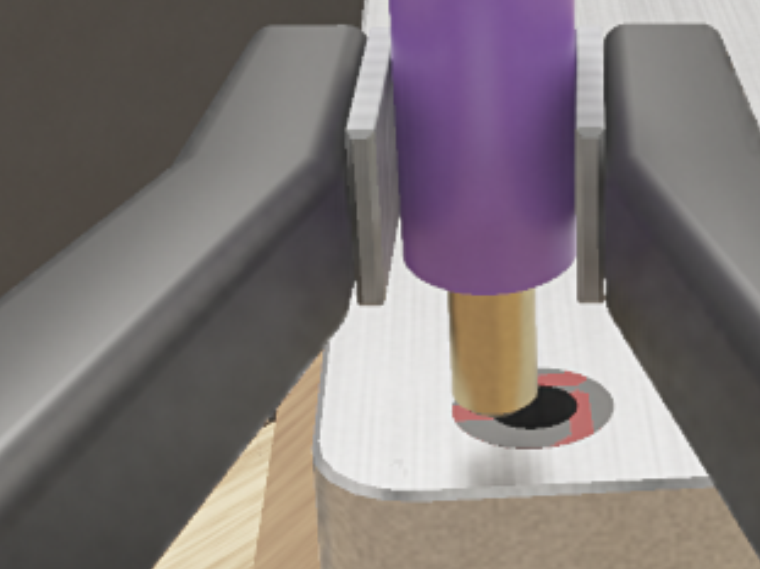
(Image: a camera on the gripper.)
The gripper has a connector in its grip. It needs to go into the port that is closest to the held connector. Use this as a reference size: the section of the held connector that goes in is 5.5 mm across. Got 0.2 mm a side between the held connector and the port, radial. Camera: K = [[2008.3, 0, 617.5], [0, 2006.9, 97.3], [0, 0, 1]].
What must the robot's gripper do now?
Swing the connector's tail end 5° away from the camera, pivoting on its lower end. Move the connector 2 mm right and 5 mm away from the camera. Then slide it straight in.
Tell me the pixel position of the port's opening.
(533, 407)
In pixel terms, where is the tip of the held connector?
(495, 399)
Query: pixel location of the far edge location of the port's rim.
(532, 385)
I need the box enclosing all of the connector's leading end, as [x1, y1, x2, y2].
[465, 382, 525, 417]
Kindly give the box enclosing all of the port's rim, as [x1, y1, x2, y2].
[488, 385, 577, 430]
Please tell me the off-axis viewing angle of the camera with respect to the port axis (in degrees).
60
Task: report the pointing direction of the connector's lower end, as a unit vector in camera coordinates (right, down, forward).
[0.00, 0.90, 0.44]
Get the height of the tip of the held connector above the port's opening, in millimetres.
3
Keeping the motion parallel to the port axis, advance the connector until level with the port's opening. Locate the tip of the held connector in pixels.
(496, 445)
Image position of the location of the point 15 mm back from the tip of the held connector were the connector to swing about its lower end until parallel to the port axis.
(488, 182)
